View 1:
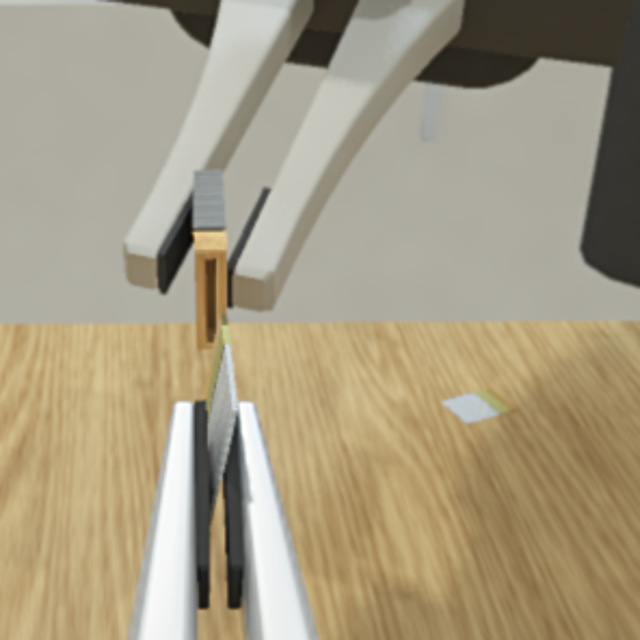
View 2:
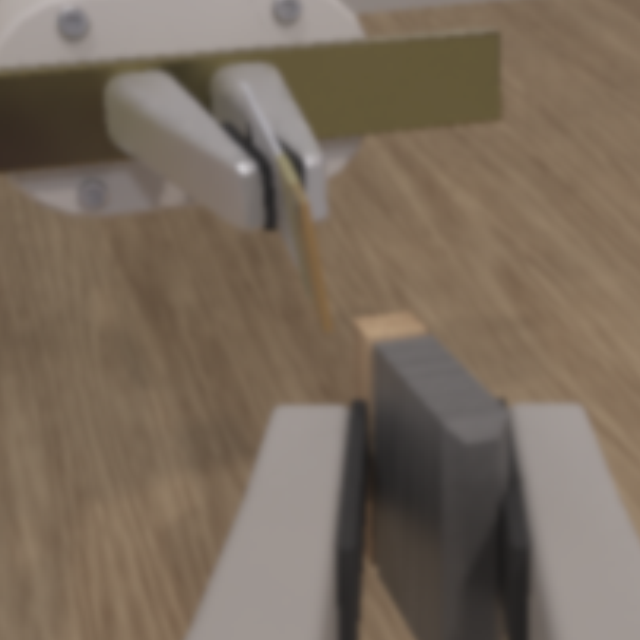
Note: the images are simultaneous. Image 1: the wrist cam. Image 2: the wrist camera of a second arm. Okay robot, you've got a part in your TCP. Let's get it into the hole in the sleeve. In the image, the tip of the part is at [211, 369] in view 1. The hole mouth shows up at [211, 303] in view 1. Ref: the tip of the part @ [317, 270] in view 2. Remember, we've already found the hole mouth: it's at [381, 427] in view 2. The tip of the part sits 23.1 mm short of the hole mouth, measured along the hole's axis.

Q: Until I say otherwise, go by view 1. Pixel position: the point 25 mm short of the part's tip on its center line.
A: [219, 464]

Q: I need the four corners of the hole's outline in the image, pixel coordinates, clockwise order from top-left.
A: [205, 260], [216, 259], [216, 343], [207, 343]

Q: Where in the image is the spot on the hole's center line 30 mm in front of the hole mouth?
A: [216, 443]

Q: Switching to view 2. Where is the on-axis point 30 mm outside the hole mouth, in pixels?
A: [299, 318]

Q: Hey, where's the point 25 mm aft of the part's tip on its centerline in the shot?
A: [261, 153]

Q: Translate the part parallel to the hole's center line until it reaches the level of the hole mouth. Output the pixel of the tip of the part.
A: [384, 345]

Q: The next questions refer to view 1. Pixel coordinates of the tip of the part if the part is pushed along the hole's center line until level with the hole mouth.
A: [208, 266]

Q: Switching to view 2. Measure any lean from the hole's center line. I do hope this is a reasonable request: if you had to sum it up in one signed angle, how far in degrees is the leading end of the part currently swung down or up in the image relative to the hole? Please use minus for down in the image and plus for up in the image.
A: -18°

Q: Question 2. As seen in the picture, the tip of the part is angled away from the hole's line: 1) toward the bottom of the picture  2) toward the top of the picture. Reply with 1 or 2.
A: 1

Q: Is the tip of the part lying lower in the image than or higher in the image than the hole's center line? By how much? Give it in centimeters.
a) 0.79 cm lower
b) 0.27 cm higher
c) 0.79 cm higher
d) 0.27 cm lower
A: c

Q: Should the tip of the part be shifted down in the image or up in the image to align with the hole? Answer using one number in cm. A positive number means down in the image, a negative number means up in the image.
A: 0.79

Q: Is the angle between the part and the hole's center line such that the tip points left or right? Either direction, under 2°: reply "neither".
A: neither

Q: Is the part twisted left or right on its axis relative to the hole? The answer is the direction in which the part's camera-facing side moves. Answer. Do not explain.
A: left

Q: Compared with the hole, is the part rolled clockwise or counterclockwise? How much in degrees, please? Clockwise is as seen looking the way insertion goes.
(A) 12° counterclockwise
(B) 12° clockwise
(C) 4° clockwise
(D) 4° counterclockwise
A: B

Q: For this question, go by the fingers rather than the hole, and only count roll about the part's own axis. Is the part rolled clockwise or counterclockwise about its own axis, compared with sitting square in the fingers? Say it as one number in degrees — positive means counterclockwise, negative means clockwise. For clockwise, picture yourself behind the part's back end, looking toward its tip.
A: -10

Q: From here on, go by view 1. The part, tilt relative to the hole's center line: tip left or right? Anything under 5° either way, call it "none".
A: none
